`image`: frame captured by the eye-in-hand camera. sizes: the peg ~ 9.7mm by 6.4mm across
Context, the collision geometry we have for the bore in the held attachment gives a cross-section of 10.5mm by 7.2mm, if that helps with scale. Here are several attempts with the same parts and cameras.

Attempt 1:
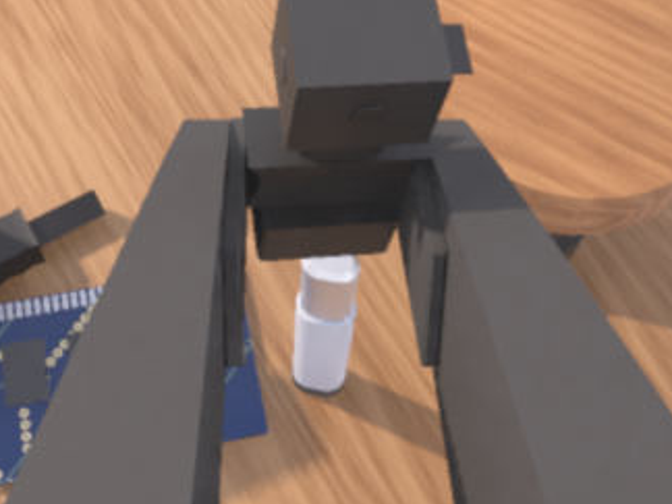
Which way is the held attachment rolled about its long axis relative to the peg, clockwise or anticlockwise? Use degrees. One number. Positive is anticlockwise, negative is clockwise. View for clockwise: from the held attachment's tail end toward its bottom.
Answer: 18.4
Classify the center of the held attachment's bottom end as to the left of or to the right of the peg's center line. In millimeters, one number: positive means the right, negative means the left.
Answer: -3.0
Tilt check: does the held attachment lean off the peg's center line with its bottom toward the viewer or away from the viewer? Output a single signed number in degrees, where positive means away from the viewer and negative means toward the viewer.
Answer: -1.8
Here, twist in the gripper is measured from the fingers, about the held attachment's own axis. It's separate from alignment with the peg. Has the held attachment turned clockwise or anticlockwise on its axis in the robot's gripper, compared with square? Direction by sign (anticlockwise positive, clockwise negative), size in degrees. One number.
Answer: 6.5
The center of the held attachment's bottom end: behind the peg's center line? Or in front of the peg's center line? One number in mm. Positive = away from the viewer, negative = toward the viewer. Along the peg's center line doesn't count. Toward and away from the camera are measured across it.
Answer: -4.0
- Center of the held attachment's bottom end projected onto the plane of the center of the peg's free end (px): [310, 280]

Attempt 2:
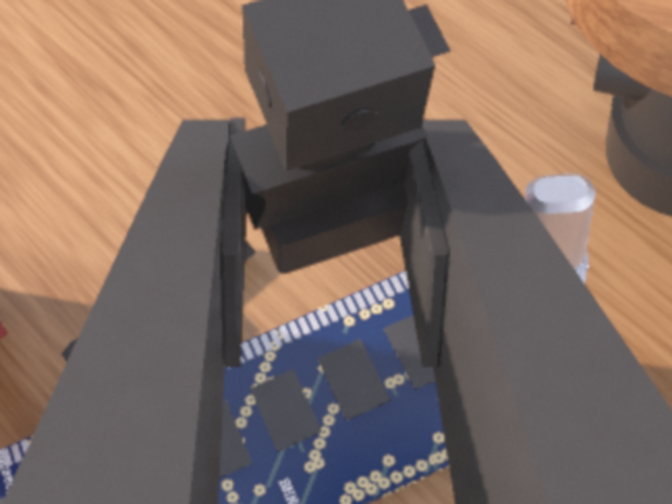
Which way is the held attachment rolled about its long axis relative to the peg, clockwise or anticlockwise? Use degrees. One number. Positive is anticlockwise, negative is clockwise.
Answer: 19.9
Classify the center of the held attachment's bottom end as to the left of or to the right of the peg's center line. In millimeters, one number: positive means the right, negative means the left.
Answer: -33.7
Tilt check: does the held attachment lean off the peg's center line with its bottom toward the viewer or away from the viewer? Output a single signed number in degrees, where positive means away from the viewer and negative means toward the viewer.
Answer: 5.1
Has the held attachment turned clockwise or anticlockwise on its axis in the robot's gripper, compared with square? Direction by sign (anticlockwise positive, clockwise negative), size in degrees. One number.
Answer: 19.9
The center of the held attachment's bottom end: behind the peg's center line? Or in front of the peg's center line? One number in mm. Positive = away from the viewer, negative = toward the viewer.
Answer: -2.6
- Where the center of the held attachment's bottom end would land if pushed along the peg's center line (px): [324, 216]

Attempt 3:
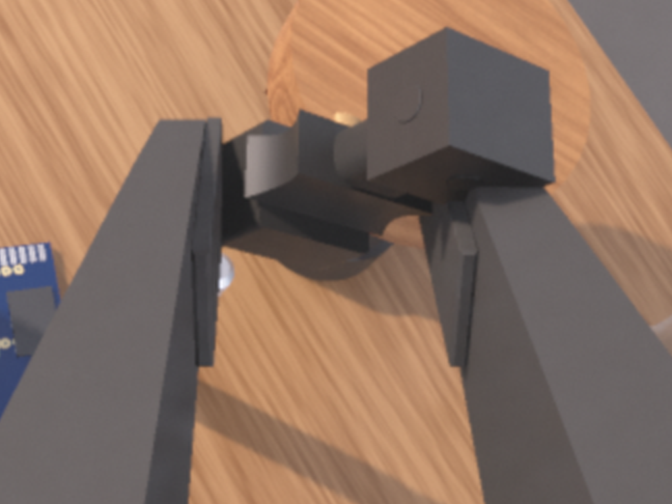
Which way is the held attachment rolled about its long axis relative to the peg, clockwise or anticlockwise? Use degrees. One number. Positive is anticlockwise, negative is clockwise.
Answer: 8.8
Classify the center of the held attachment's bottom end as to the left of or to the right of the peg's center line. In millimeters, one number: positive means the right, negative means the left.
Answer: 3.4
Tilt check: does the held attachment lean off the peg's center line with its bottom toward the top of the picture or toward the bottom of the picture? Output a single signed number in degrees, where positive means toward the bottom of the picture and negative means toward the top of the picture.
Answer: -3.0
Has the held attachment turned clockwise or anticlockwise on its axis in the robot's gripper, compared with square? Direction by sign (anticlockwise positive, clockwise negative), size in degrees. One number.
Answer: -2.1
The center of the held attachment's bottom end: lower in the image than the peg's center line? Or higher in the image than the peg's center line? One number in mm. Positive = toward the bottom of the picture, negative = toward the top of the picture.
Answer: -0.5
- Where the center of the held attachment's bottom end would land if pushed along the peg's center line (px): [228, 263]

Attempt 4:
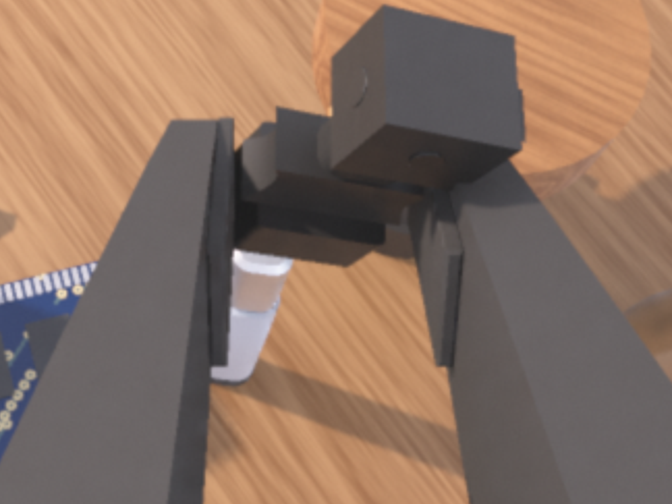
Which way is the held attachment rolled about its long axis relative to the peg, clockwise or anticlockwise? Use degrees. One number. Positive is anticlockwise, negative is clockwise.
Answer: 4.9
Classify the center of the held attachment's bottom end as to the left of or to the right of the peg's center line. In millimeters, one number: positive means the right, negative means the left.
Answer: 1.9
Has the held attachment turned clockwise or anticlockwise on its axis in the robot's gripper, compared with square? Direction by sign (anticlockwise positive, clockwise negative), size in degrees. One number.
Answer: -0.9
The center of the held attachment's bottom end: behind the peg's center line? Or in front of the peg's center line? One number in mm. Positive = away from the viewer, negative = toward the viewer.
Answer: -0.5
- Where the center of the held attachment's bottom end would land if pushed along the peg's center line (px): [274, 259]
